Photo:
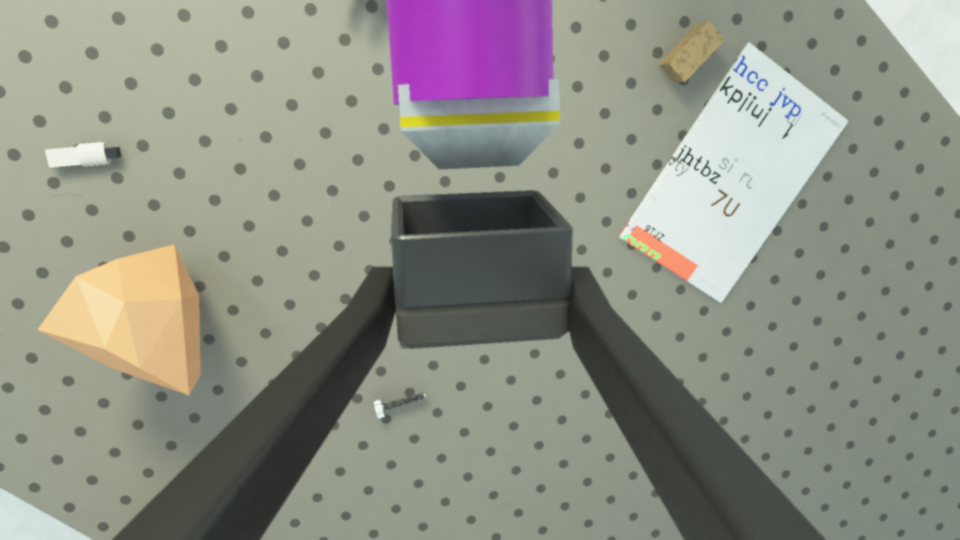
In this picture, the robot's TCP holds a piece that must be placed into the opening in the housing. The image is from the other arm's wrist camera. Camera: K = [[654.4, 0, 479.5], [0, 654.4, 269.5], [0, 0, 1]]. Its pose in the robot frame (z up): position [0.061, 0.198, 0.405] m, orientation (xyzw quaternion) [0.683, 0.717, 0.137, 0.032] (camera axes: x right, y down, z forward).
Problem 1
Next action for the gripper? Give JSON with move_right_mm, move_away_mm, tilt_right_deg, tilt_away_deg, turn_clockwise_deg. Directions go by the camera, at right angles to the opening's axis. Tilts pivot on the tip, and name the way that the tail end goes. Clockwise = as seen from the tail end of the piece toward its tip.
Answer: {"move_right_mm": -0.3, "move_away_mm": -2.2, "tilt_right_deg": 1, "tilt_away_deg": -6, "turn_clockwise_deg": 0}
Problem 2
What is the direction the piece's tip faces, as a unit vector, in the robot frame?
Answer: [0.99, 0.10, 0.02]
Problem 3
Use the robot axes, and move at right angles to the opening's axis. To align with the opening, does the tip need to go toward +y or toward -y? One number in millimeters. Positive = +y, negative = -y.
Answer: -0.6
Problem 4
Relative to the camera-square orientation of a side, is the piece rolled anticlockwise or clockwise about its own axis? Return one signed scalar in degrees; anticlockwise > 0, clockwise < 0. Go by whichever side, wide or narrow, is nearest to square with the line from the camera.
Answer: +6
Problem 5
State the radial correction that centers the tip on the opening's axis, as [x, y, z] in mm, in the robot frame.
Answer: [0.2, -0.6, 2.1]
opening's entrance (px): [474, 210]
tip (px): [474, 165]
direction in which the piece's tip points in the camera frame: [0.04, 0.97, 0.22]
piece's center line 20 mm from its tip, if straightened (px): [472, 66]
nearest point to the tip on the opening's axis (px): [473, 167]
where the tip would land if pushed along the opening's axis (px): [475, 207]
